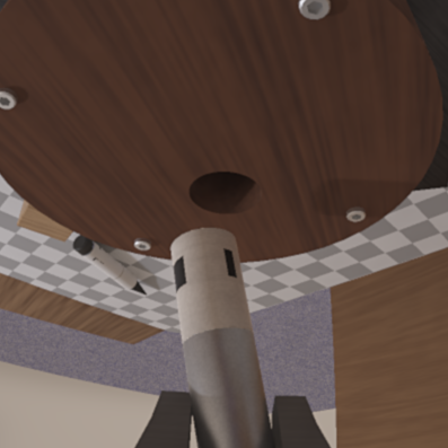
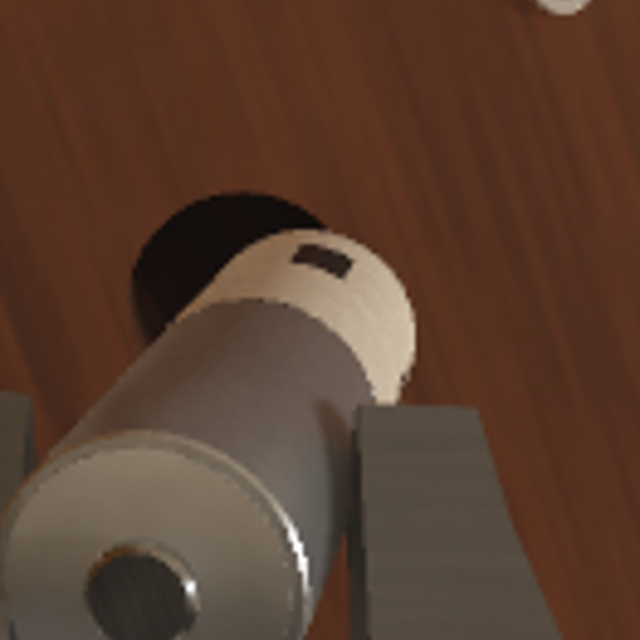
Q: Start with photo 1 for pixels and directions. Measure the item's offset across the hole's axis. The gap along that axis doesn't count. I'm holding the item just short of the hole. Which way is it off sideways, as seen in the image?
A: Left.
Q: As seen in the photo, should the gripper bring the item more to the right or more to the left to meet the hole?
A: It should bring it more to the right.
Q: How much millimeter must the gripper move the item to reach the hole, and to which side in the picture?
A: 4.2 mm to the right
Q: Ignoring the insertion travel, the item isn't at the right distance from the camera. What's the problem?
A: It's too far from the camera.
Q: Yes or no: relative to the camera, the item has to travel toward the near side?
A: Yes
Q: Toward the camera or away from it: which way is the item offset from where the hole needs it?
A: Away
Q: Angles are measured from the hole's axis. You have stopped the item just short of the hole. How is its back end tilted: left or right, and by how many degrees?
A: Right, 11°
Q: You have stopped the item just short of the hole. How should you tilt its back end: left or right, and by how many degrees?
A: Left, 11°
